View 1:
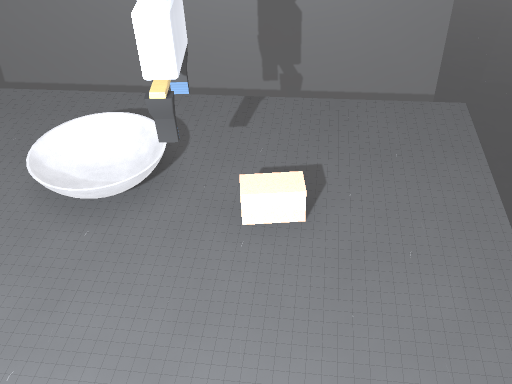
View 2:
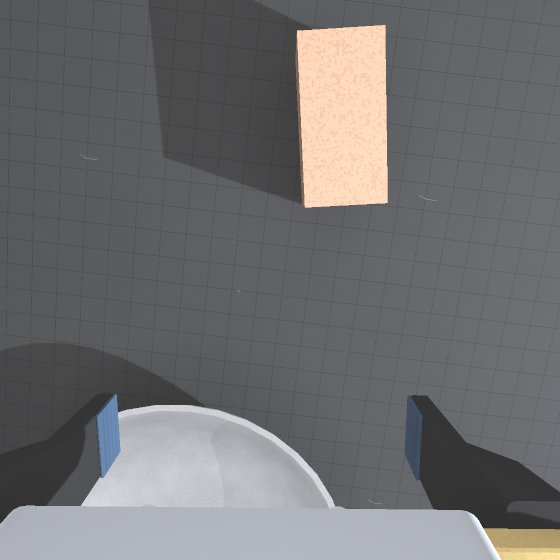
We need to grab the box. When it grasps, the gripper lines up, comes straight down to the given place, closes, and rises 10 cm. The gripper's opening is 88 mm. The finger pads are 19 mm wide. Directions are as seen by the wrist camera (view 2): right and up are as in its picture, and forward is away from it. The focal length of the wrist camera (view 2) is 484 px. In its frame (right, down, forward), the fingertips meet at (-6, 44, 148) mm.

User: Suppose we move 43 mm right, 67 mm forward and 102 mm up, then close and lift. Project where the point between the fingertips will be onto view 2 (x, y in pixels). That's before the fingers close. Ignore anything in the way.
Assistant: (363, 150)

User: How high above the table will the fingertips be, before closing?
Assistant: 25 mm

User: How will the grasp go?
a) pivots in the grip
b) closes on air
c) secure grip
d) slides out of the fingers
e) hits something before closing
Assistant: c

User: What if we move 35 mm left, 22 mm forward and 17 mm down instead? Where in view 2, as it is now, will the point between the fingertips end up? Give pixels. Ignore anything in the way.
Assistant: (165, 454)
